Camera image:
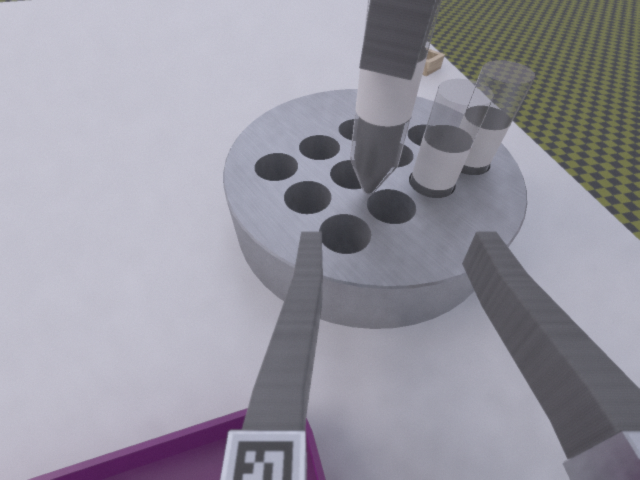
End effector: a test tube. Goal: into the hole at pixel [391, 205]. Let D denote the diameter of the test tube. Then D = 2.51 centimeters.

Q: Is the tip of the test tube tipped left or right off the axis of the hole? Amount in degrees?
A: 0°
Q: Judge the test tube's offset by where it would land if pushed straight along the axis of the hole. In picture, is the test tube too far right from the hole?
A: No
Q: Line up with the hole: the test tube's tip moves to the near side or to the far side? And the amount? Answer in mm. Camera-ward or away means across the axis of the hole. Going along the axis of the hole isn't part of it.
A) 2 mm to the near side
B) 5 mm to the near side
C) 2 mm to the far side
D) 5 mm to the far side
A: B
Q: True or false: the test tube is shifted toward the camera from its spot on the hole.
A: False
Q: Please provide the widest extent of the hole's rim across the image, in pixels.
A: 50 px
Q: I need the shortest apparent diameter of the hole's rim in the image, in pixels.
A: 34 px
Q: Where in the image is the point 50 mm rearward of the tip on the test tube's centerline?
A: [383, 109]
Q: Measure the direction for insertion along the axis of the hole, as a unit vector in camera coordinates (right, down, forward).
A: [0.00, 0.61, 0.79]
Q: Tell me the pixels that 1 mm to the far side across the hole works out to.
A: 1.3
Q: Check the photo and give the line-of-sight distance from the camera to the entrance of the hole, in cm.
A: 19.1 cm
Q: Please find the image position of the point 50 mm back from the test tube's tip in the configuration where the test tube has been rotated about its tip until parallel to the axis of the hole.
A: [383, 108]
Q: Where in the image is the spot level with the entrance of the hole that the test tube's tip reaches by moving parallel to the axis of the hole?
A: [367, 194]
